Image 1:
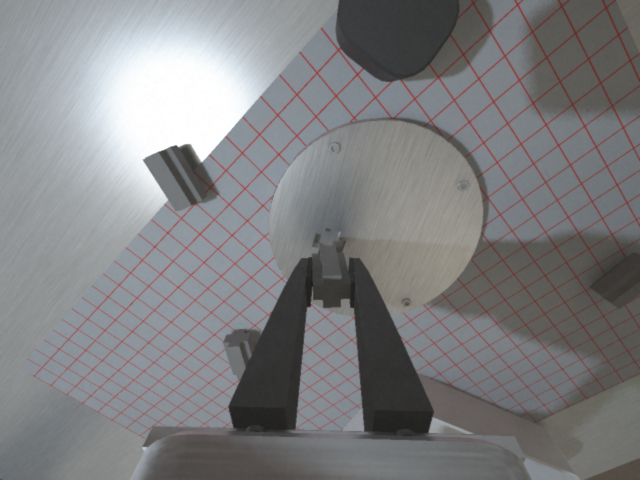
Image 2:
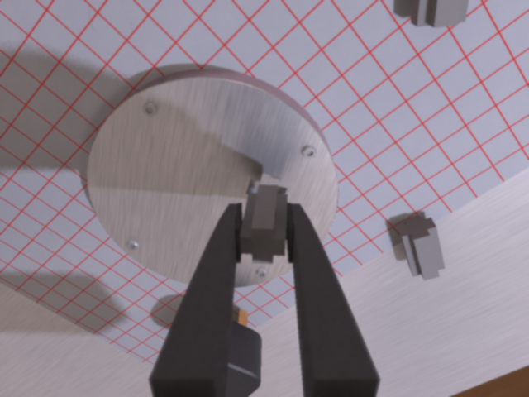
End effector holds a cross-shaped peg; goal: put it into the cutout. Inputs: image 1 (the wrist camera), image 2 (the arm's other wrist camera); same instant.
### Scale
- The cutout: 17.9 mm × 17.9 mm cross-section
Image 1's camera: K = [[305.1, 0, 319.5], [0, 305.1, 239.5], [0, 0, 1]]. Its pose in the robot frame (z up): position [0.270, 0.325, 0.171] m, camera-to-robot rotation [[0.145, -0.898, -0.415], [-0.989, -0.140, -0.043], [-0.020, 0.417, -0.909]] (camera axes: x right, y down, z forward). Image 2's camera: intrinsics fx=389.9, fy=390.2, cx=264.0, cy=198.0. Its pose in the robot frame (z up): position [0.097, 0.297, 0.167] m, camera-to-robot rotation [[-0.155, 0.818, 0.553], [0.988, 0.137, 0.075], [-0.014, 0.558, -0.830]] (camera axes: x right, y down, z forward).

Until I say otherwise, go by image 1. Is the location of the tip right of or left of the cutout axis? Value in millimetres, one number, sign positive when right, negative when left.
-1

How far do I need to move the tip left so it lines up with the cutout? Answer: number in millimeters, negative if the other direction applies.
-1

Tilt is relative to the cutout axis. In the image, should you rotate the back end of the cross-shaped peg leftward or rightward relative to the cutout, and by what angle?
Leftward, 4°

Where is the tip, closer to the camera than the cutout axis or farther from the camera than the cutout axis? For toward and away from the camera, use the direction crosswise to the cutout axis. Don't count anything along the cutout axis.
Farther

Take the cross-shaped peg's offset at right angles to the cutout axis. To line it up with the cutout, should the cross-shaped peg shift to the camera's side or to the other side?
the camera's side

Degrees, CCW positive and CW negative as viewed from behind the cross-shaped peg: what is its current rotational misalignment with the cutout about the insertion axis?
16°

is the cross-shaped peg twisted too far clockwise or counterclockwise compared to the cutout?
counterclockwise
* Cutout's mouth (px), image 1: (328, 243)
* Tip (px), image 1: (327, 259)
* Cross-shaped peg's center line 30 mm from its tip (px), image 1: (332, 291)
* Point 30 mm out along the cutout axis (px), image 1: (329, 270)
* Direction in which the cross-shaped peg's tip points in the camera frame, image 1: [-0.04, -0.42, 0.91]
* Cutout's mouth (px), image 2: (266, 191)
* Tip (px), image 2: (268, 201)
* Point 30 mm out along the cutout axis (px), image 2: (265, 230)
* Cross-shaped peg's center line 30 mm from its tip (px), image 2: (262, 245)
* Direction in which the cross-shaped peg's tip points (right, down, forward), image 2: [0.08, -0.55, 0.83]
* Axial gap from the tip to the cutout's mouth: 13 mm
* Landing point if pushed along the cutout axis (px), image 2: (268, 185)
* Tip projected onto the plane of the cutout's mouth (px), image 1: (327, 248)

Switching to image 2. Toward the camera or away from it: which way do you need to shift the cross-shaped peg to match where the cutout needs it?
Away

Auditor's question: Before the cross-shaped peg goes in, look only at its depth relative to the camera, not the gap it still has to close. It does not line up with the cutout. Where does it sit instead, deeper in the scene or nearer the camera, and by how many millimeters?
Nearer the camera, 3 mm
